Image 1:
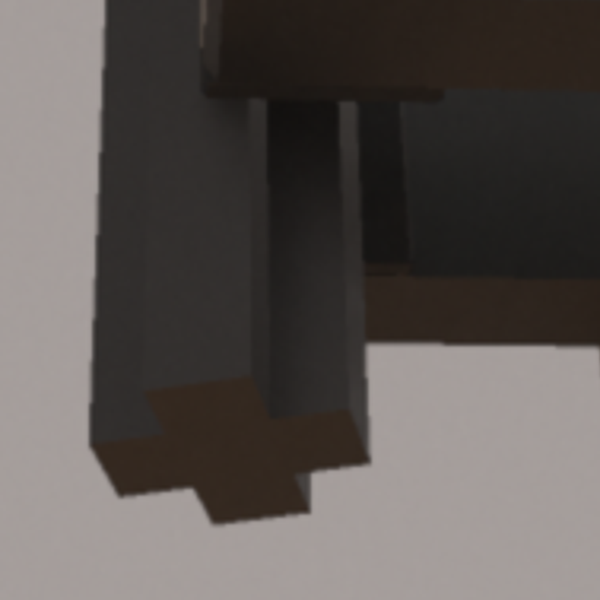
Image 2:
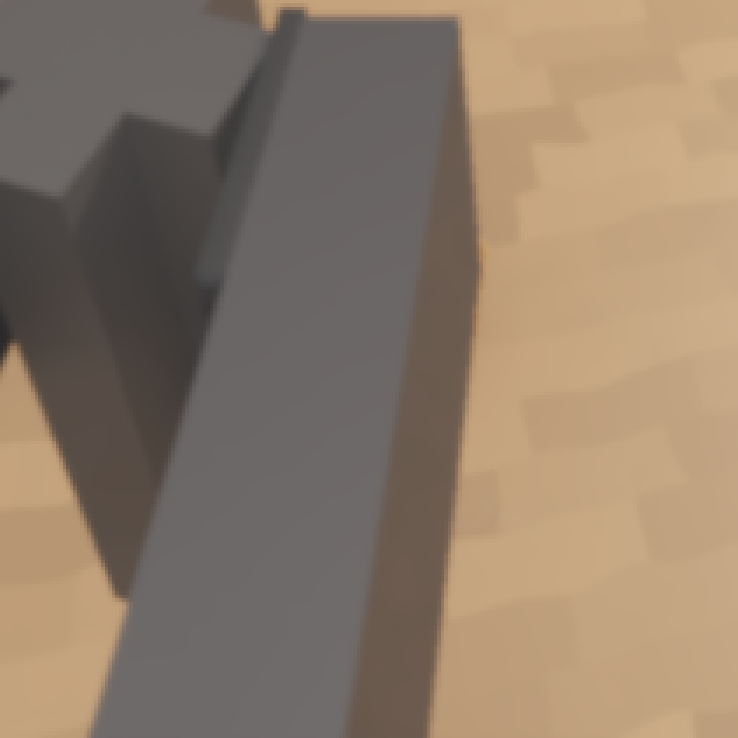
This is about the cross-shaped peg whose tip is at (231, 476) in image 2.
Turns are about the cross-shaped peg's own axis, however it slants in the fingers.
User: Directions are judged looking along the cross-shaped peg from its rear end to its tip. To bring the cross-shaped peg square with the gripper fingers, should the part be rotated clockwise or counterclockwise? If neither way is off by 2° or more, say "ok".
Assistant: Counterclockwise

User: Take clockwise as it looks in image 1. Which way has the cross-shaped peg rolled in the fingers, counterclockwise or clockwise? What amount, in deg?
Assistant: Counterclockwise, 16°

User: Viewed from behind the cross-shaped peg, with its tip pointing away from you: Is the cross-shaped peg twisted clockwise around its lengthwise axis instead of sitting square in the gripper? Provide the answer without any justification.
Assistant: Yes

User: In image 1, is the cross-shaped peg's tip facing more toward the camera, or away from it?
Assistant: Toward

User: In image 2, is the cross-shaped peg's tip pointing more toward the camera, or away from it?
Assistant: Away
